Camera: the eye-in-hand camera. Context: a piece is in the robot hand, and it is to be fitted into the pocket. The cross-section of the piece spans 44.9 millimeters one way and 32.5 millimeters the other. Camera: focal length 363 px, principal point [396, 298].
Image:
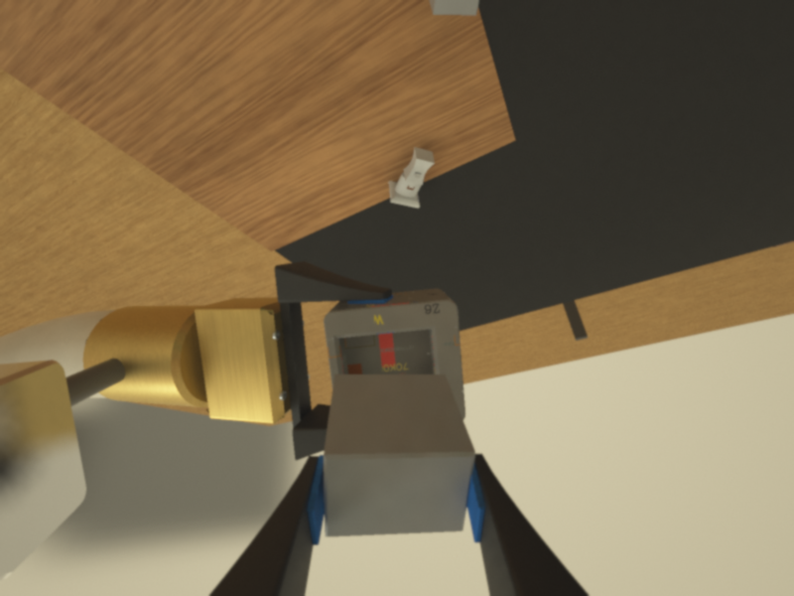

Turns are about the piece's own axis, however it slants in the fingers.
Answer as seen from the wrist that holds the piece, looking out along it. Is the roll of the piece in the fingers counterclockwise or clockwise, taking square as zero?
Clockwise
